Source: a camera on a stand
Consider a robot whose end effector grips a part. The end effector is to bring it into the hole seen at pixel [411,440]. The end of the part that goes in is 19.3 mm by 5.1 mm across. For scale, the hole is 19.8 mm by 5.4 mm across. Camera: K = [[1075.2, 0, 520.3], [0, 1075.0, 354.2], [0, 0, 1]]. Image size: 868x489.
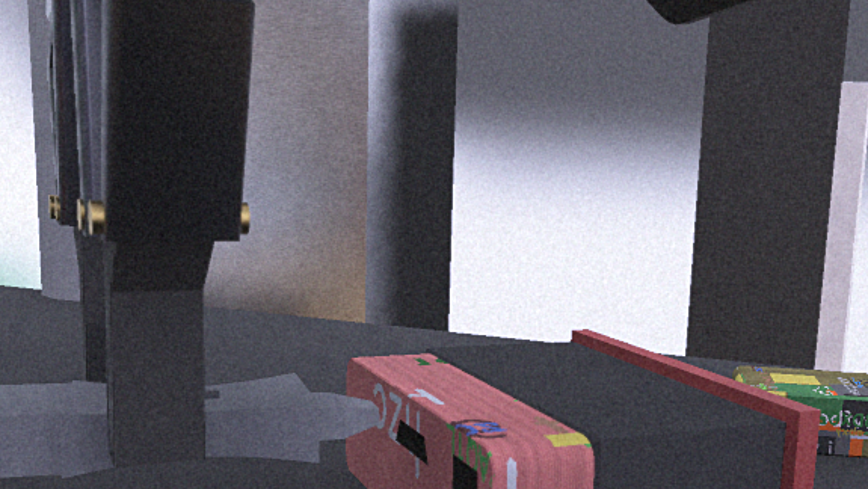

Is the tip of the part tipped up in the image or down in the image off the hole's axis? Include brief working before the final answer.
Tip at (374, 411)
50 mm back along its center line: (75, 425)
If it were straight, that would be at (75, 433)
The difference has a component of 8.8 px up in the image
At about 6.14 px/mm, that's 8.8 / 6.14 = 1.4 mm
Its back end leans asin(1.4 / 50) = 2° that way, so its tip points down in the image
=> down
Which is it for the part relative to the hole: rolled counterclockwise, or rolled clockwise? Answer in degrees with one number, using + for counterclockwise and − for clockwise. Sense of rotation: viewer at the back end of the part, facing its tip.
3
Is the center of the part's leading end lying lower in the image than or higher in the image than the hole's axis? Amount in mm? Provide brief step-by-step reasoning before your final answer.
Tip at (374, 411), hole at (411, 440)
Gap along the axis ≈ 15.9 mm
Pushed straight in, it lands at (456, 405)
Its miss has a component of 30.7 px up in the image
Scale that way ≈ 5.07 px/mm
Offset = 30.7 / 5.07 = 6.1 mm
=> 6.1 mm higher
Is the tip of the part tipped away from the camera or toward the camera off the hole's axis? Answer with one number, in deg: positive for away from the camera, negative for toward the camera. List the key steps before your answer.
If it were straight, the part would be seen about 72° from end-on
It's seen about 79° from end-on
Its back end leans 79 - 72 = 7° away from the camera, so its tip points toward the camera
=> -7
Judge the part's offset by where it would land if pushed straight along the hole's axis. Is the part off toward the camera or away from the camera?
toward the camera
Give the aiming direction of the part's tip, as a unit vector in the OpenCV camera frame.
[0.95, -0.03, 0.32]
